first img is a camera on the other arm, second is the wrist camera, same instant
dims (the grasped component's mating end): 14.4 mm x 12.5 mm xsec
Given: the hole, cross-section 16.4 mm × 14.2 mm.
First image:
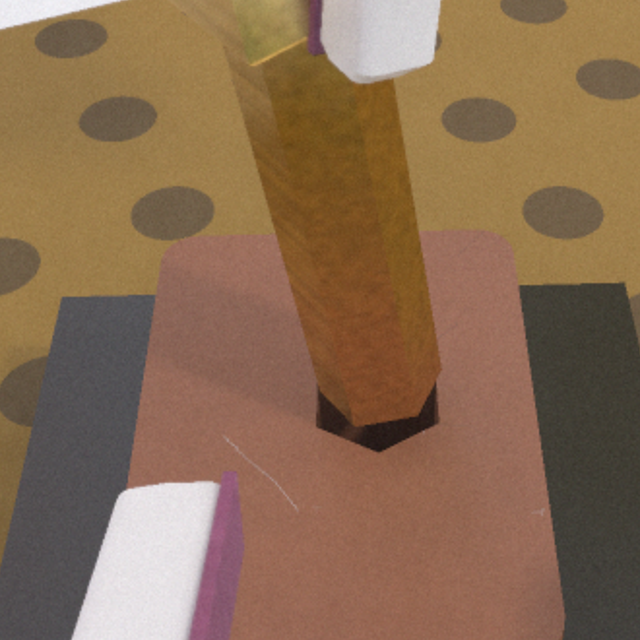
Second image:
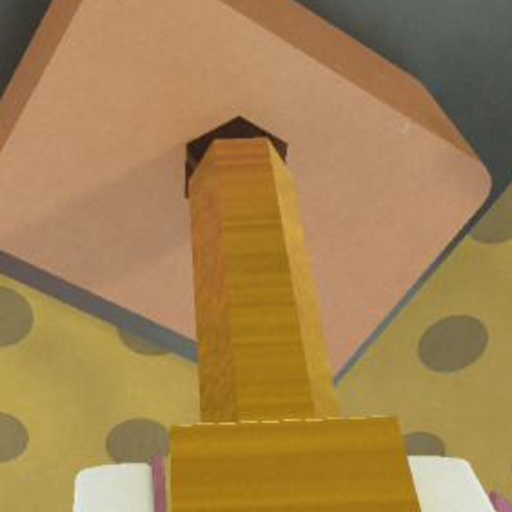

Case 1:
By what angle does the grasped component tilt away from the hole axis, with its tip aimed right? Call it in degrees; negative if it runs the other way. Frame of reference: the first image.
7
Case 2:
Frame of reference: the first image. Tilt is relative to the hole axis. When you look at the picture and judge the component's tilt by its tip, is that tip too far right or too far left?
The tip is too far right.
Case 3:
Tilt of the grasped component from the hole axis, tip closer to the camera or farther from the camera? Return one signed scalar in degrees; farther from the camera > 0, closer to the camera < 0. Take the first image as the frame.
1
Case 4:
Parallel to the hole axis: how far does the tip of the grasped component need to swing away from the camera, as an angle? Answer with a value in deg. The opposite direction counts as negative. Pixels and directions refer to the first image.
-1
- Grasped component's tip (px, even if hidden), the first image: (381, 383)
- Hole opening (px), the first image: (377, 398)
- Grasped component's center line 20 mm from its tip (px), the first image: (354, 262)
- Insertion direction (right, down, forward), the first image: [-0.03, 0.71, 0.71]
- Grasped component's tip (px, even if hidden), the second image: (239, 175)
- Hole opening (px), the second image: (235, 170)
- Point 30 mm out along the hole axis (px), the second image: (265, 283)
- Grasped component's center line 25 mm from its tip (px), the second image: (254, 290)
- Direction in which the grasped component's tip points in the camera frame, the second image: [-0.02, -0.67, 0.74]
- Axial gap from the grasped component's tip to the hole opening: 3 mm
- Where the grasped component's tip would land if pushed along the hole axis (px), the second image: (237, 167)
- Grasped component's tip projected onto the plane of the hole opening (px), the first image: (382, 398)
